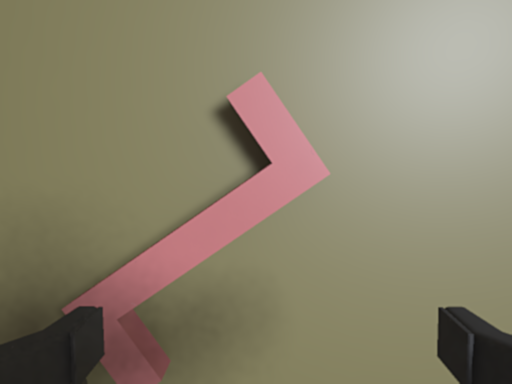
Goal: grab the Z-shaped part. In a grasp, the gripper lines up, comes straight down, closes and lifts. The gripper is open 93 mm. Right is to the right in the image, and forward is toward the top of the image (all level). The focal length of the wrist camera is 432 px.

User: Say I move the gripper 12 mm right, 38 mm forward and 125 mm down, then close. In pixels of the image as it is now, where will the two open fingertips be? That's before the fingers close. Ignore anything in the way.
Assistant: (207, 173) and (374, 172)

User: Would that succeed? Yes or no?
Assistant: Yes
